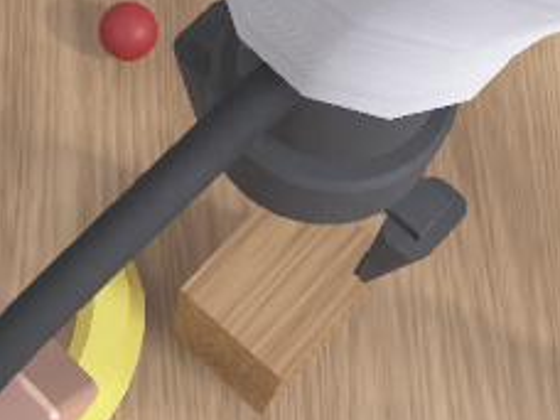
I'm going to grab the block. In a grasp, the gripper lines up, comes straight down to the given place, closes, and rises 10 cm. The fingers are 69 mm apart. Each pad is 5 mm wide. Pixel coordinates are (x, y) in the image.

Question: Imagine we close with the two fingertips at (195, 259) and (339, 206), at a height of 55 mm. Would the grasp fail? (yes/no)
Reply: yes
